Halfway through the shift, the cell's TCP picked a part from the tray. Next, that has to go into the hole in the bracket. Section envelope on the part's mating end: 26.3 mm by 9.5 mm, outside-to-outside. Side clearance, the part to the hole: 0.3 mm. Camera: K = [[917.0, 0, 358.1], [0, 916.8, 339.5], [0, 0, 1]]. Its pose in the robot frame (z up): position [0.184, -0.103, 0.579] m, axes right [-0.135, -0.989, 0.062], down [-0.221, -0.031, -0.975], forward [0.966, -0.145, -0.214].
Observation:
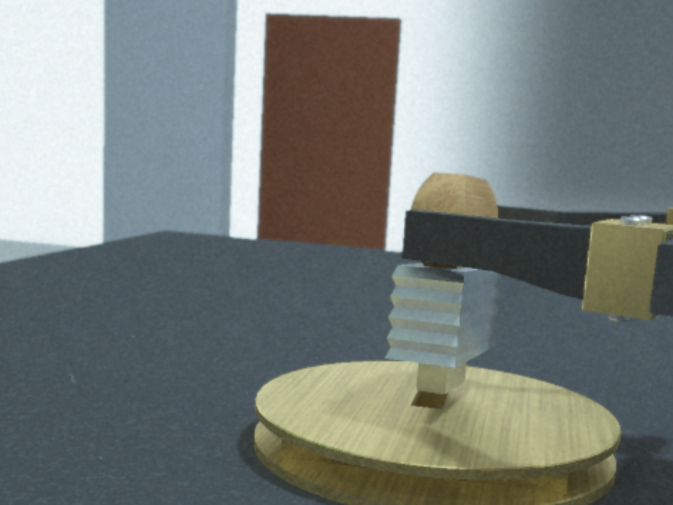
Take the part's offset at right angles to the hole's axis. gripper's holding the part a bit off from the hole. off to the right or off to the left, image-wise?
to the right

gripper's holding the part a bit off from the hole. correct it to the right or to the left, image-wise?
to the left

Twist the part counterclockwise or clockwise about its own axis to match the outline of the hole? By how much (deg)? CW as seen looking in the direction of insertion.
9° counterclockwise

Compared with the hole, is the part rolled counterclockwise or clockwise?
clockwise

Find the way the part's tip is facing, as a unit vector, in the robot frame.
[-0.07, 0.03, -1.00]

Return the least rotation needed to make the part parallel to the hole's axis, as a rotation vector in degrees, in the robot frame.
[-2, -4, 0]

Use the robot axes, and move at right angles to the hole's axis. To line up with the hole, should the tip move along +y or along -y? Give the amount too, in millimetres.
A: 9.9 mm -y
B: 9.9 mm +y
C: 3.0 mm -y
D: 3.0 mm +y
D

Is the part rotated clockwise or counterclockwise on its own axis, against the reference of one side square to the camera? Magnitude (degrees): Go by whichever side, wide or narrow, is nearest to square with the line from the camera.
14° clockwise

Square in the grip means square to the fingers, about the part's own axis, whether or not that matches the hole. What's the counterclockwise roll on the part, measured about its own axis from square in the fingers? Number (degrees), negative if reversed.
9

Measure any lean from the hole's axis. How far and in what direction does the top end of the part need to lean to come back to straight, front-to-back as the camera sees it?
4° toward the camera

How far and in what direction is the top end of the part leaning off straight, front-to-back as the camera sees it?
4° away from the camera
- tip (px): (441, 386)
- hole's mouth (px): (431, 396)
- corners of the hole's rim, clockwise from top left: (421, 384), (450, 388), (442, 409), (410, 405)
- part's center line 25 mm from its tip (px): (448, 310)
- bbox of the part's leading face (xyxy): [417, 378, 463, 394]
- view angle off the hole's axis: 74°
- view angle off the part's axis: 80°
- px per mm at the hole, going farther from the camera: 0.8
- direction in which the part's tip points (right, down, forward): [-0.08, 0.99, 0.14]
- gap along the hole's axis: 3.7 mm
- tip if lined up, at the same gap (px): (431, 385)
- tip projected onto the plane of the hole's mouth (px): (440, 397)
